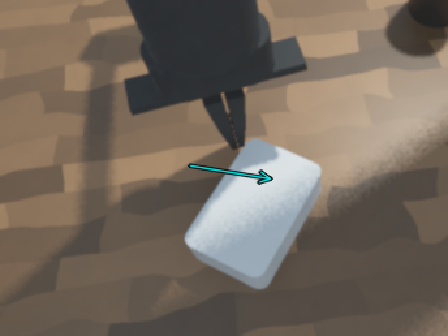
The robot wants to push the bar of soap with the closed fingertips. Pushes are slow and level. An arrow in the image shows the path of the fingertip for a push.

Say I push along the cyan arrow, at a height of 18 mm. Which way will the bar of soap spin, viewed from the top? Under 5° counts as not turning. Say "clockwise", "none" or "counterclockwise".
clockwise
